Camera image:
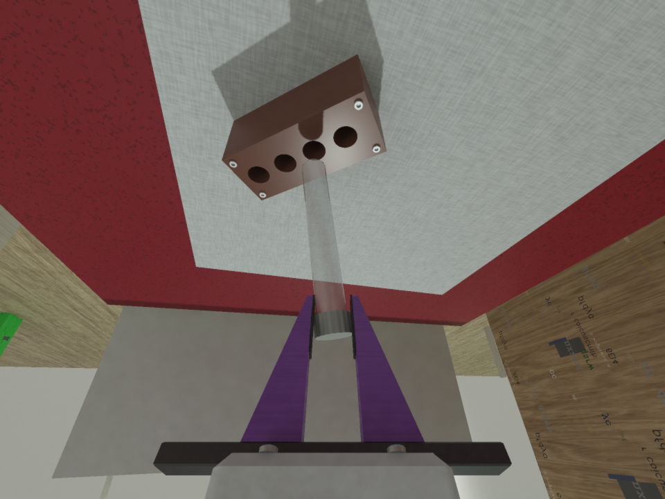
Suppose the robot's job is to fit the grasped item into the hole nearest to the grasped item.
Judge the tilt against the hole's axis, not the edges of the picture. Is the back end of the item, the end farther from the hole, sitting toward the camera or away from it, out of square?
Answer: Away from it

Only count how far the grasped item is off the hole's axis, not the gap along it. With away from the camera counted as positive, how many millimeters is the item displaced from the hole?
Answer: -1.8 mm

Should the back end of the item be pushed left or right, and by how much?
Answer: Left, 6°

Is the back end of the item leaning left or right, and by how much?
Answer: Right, 6°

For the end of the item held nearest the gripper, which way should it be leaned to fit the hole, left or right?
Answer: left
